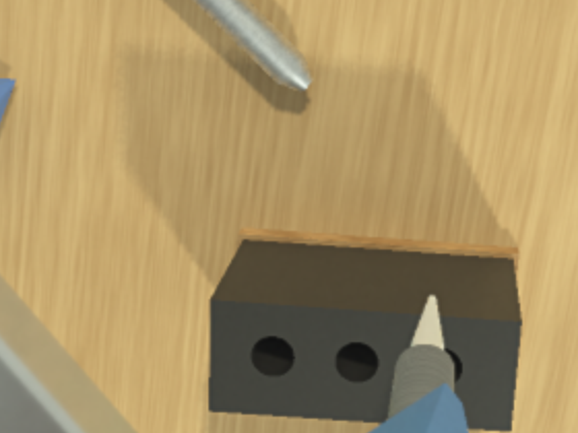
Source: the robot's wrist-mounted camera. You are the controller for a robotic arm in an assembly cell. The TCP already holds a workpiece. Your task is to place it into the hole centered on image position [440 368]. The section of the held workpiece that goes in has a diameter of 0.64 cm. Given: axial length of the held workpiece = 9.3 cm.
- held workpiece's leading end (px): (432, 299)
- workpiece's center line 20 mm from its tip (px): (427, 342)
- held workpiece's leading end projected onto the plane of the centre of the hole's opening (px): (433, 277)
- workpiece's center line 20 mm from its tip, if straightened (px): (429, 341)
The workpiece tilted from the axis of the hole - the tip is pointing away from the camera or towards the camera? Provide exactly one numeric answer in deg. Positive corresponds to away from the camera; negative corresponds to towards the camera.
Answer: -1
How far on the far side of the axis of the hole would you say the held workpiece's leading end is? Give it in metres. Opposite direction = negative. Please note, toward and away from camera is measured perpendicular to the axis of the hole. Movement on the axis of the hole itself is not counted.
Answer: -0.0173
